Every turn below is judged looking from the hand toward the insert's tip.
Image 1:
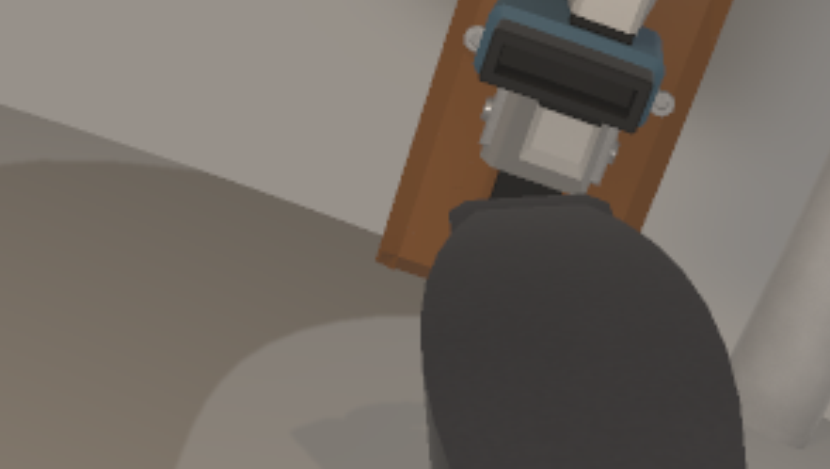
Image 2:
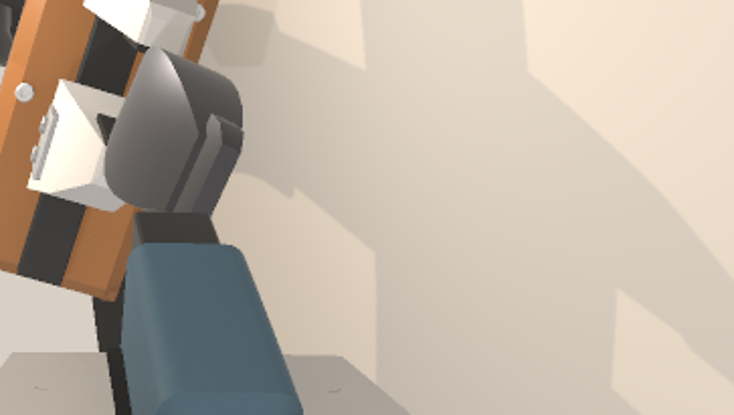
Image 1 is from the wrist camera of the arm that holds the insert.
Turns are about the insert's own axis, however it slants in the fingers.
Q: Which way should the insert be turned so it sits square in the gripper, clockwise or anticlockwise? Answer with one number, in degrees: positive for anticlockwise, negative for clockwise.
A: -4.8
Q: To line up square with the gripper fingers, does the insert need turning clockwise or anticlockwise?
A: clockwise
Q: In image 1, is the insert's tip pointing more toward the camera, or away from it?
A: away
